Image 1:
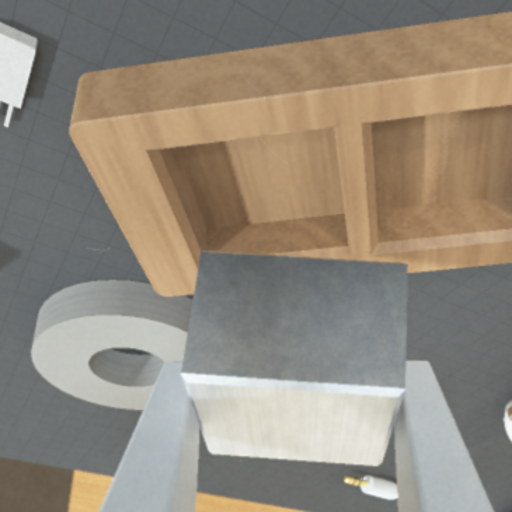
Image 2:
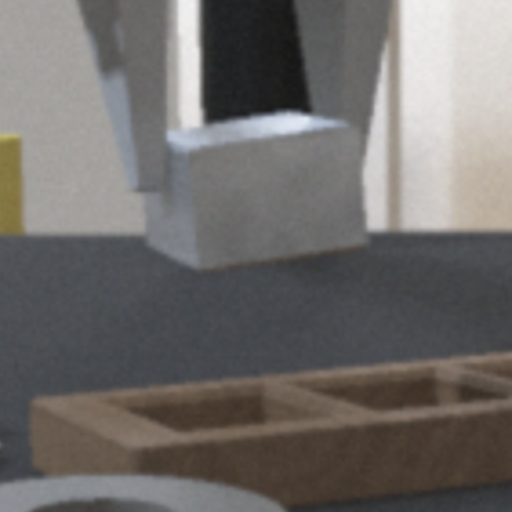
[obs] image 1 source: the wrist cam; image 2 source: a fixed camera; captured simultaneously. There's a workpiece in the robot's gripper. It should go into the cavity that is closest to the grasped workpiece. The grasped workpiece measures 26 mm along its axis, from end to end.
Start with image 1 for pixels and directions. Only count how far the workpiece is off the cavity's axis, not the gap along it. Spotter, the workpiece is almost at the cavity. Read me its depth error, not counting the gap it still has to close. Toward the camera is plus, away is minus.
+6.8 mm

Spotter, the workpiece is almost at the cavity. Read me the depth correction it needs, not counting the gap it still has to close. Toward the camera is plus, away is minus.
-6.8 mm

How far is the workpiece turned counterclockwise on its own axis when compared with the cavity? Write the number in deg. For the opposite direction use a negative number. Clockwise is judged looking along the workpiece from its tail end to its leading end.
-8

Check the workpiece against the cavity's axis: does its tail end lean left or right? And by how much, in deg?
5° left

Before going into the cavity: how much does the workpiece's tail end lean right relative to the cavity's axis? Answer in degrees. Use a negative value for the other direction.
-5

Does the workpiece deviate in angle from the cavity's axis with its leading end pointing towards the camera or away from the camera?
Towards

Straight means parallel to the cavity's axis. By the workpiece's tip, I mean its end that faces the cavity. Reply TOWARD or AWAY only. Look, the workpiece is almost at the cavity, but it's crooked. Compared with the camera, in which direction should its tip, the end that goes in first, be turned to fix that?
AWAY

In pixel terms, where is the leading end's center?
(304, 308)

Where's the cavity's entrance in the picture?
(262, 208)

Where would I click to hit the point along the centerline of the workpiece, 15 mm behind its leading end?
(297, 376)

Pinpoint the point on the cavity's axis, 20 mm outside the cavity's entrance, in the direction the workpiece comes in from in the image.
(260, 279)

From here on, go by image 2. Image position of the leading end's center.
(253, 249)

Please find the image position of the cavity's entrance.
(225, 406)

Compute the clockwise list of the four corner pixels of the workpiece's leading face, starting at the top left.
(153, 249), (299, 227), (361, 249), (202, 273)

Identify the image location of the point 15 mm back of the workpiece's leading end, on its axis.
(247, 179)

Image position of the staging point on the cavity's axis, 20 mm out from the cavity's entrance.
(223, 312)

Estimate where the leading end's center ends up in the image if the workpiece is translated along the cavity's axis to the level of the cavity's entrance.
(255, 398)

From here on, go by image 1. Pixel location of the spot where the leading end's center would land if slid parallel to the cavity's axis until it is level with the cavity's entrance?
(301, 186)
